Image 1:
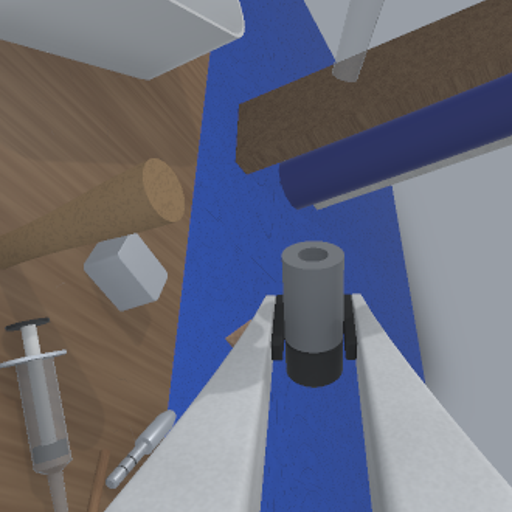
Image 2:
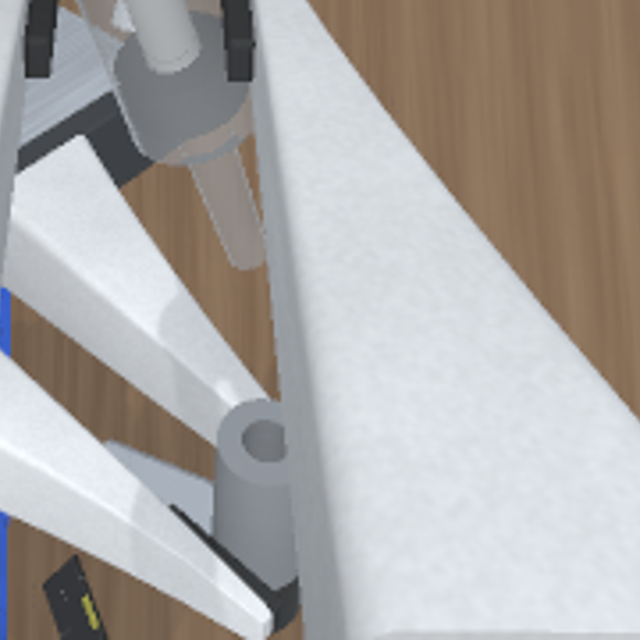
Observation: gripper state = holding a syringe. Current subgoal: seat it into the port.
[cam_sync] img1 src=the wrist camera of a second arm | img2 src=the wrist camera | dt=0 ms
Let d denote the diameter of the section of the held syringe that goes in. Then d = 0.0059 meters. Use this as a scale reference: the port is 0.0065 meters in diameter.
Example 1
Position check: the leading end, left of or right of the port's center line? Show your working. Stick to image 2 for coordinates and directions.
Leading end at (248, 253), port at (266, 441)
Gap along the axis ≈ 36.4 mm
Pushed straight in, it lands at (235, 469)
Its miss has a component of 29.4 px left
Scale that way ≈ 7.8 px/mm
Offset = 29.4 / 7.8 = 3.8 mm
So: left
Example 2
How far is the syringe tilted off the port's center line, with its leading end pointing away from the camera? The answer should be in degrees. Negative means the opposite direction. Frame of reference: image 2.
7
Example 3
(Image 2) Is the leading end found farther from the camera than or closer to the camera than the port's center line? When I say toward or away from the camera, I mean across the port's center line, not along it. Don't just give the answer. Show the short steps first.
Image 2: leading end at (248, 253), port at (266, 441)
Image 1: leading end at (344, 76), port at (312, 254)
Let g be the gap along the axis, d the offset away from image 2's camera, and s the offset to the right in image 2
s ≈ -3.8 mm
In image 2 it looks 19.2 mm out along the axis: 0.63 g + 0.78 d + 0.01 s = 19.2
In image 1 it looks 32.3 mm out along the axis: 0.89 g - 0.27 d + 0.37 s = 32.3
Solving: g = 36.4 mm, d = -4.8 mm
So: closer
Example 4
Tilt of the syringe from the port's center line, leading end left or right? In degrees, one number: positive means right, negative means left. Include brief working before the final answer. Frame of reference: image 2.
Leading end at (248, 253)
30 mm back along its center line: (176, 61)
If it were straight, that would be at (262, 38)
The difference has a component of 82.8 px left
At about 9.44 px/mm, that's 82.8 / 9.44 = 8.8 mm
Its back end leans asin(8.8 / 30) = 17° that way, so its leading end points right
So: 17
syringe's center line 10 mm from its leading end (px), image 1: (360, 21)
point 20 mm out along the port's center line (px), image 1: (311, 163)
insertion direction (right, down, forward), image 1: [0.01, 0.91, 0.42]
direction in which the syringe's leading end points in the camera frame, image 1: [-0.25, 0.79, 0.56]
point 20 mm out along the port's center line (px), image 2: (275, 328)
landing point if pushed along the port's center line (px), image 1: (342, 254)
